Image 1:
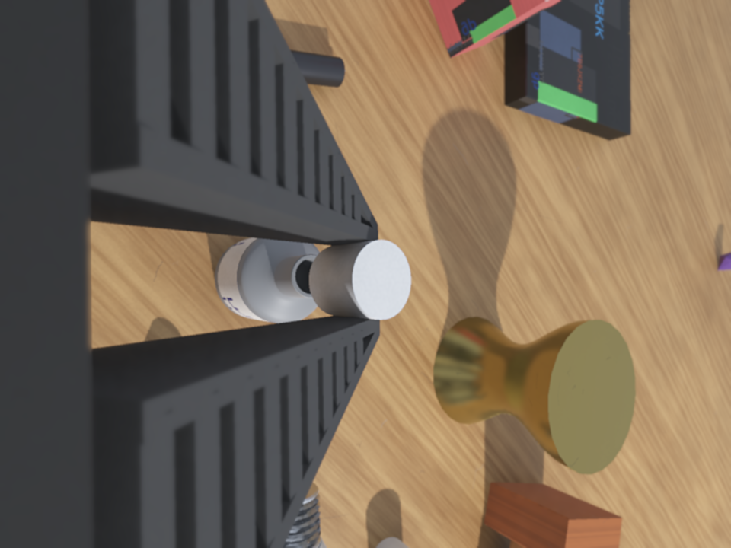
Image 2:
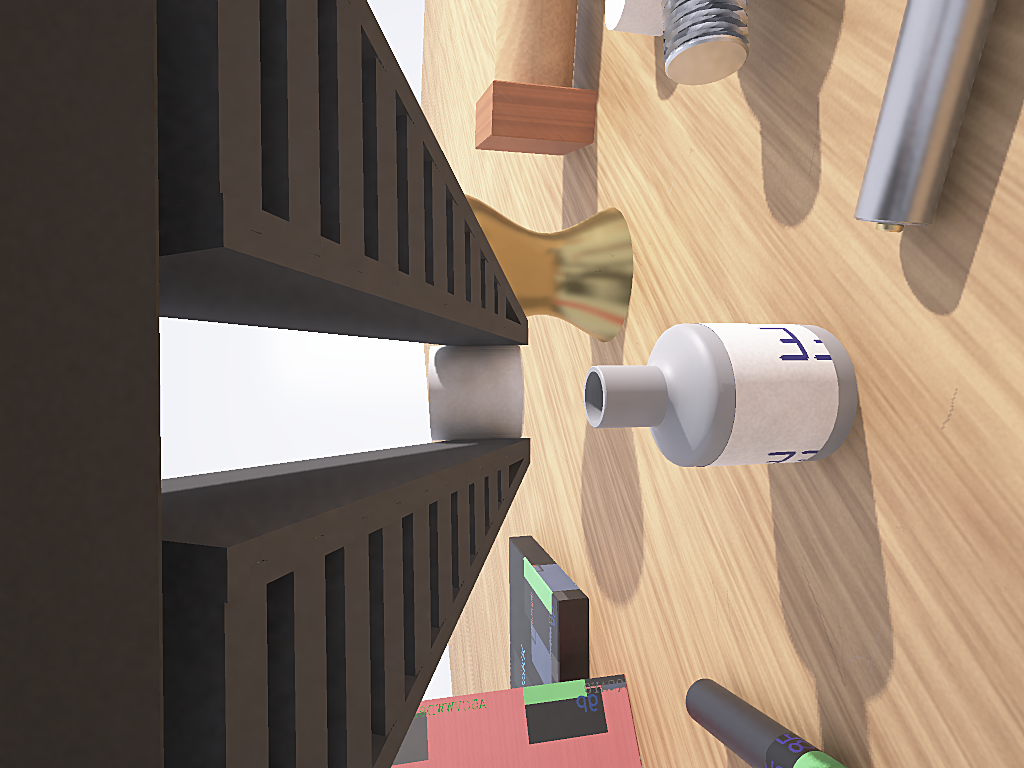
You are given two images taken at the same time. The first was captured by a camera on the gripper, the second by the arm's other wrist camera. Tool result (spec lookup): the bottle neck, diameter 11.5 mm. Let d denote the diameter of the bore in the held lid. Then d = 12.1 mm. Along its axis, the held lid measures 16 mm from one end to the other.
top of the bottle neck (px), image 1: (311, 276)
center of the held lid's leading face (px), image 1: (337, 280)
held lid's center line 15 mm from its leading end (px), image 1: (381, 279)
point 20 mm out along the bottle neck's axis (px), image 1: (351, 274)
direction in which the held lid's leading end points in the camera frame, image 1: [-0.66, 0.02, 0.75]
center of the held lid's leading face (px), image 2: (520, 391)
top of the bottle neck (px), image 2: (593, 397)
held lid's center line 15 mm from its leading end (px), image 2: (435, 393)
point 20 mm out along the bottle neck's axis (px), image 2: (486, 399)
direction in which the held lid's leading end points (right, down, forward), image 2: [1.00, -0.02, 0.07]
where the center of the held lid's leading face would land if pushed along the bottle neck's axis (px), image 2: (593, 390)
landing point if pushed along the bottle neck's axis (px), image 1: (311, 281)
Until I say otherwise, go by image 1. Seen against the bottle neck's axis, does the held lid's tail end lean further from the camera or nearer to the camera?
further
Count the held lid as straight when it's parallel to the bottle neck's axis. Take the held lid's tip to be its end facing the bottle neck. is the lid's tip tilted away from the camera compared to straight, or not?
no
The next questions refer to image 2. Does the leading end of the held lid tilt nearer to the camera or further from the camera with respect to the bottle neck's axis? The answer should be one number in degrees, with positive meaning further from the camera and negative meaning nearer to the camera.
-8
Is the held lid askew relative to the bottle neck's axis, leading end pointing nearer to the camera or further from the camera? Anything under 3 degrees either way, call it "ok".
nearer
